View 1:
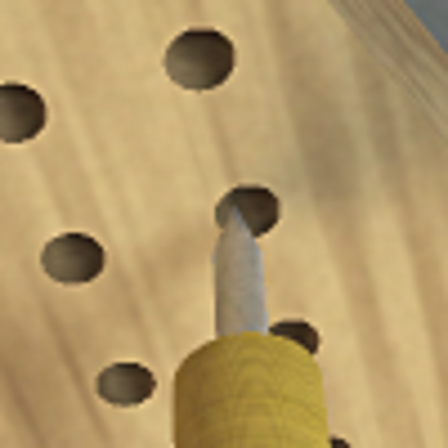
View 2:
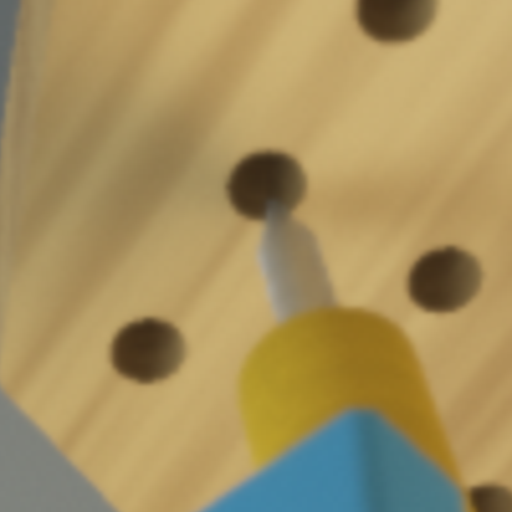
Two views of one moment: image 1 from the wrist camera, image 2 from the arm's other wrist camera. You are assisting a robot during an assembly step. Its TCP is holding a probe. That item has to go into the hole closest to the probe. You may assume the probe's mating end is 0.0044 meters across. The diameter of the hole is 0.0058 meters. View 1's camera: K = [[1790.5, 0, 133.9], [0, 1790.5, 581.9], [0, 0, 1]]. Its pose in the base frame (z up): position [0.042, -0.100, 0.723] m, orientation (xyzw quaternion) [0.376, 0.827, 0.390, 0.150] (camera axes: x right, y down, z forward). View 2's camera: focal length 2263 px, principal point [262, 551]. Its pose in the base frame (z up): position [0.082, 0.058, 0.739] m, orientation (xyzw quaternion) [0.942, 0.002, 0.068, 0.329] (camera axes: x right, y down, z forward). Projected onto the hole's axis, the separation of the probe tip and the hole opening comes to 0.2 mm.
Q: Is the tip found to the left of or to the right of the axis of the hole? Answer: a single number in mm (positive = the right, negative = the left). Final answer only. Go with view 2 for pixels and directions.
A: 0.2
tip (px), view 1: [233, 209]
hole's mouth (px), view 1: [247, 212]
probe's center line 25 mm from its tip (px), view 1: [248, 410]
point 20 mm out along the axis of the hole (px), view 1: [269, 367]
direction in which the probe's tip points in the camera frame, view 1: [-0.01, -0.76, 0.65]
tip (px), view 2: [273, 202]
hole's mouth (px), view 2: [266, 186]
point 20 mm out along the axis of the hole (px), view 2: [306, 338]
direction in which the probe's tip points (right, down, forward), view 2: [-0.15, -0.63, 0.76]
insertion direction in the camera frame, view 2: [-0.13, -0.62, 0.77]
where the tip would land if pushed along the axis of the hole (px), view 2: [273, 201]
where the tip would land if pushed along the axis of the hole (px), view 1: [233, 208]
